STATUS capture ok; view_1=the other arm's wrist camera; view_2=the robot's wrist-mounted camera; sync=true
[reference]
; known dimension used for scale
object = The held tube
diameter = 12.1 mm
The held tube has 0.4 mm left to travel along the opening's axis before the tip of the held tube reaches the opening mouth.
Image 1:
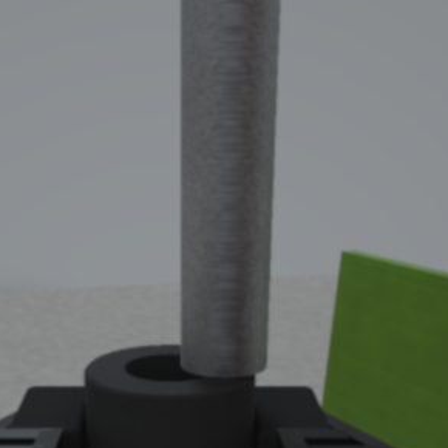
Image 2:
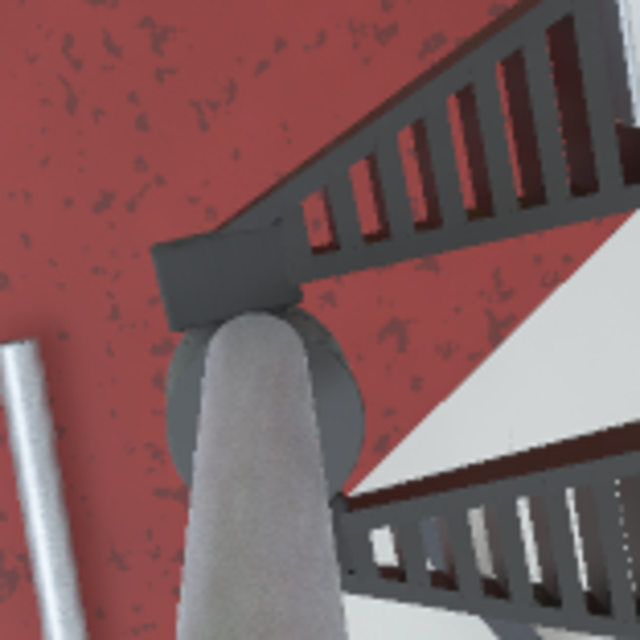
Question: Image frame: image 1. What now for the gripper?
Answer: Tilt the held tube's rear end 2° toward the viewer, pivoting on its tip. Move the held tube 7.6 mm to the left. Then guide it straight in.
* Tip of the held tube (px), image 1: [223, 365]
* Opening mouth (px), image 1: [169, 367]
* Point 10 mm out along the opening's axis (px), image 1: [169, 297]
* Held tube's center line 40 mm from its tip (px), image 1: [229, 54]
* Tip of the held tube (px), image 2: [256, 364]
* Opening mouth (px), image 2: [265, 426]
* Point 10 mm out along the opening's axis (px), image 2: [269, 444]
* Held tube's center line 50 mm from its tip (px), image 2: [258, 466]
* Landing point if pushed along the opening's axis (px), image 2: [256, 363]
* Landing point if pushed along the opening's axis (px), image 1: [223, 368]
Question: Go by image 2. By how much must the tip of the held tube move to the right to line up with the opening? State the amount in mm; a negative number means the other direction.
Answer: 1.1
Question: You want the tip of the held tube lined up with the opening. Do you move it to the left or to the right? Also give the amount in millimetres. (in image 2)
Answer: Right, 1.1 mm
